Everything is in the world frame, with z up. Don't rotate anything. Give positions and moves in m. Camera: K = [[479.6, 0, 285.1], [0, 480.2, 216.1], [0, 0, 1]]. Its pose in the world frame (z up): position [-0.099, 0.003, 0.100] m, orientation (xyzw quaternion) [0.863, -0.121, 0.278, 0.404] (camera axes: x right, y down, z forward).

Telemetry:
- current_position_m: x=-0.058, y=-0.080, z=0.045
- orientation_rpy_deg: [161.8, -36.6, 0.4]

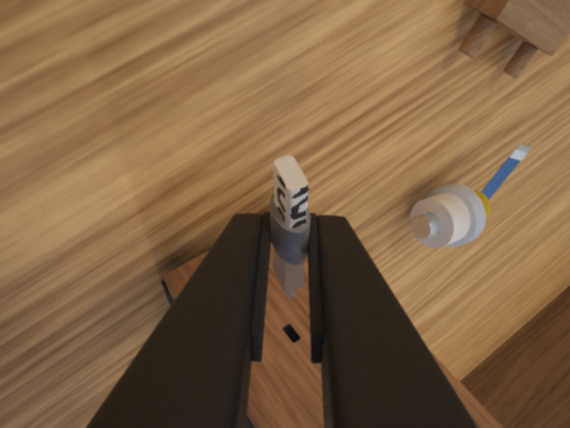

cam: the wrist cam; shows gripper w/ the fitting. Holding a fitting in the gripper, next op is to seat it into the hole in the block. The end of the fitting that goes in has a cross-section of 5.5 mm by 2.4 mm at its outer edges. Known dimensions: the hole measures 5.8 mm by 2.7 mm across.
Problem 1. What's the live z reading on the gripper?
0.045
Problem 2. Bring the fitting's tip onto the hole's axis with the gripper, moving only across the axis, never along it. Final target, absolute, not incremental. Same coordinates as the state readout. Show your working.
Now at x=-0.058, y=-0.080, z=0.045
Move by x=0.001, y=0.000, z=0.000
x: -0.058 + 0.001 = -0.057
y: -0.080 + 0.000 = -0.080
z: 0.045 + 0.000 = 0.045
So: x=-0.057, y=-0.080, z=0.045
